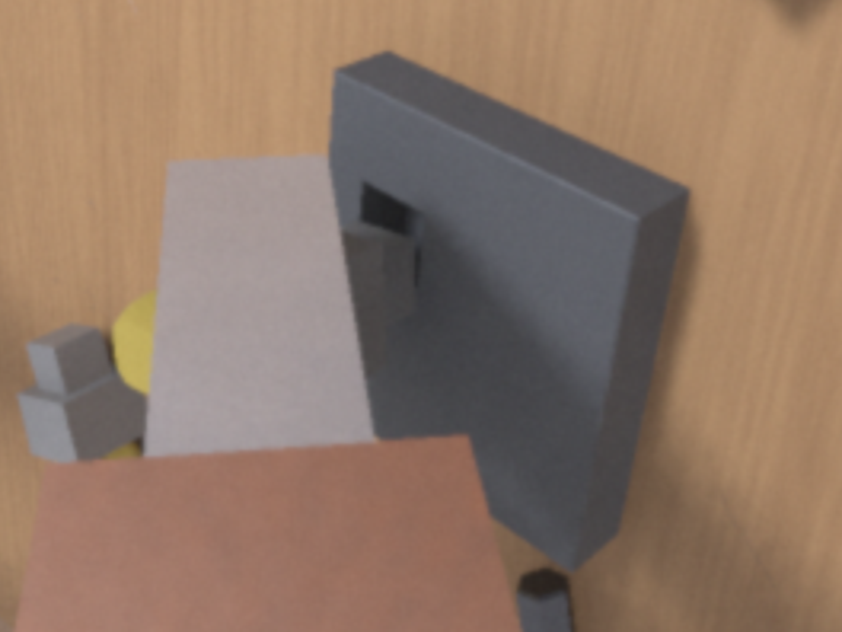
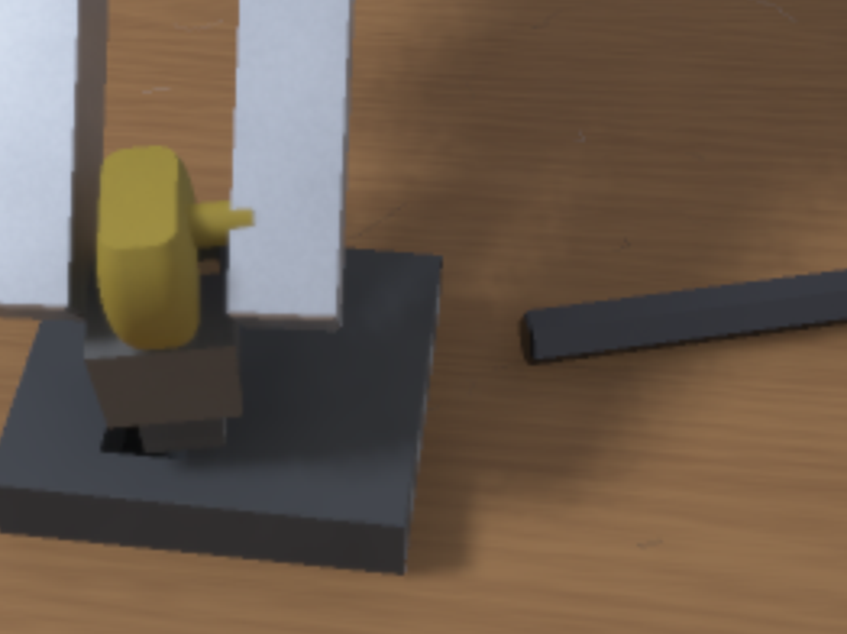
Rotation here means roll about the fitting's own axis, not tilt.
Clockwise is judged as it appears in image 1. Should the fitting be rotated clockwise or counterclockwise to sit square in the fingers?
clockwise
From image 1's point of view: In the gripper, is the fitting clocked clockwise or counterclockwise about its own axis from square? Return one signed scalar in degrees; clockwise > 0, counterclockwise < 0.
-6.7
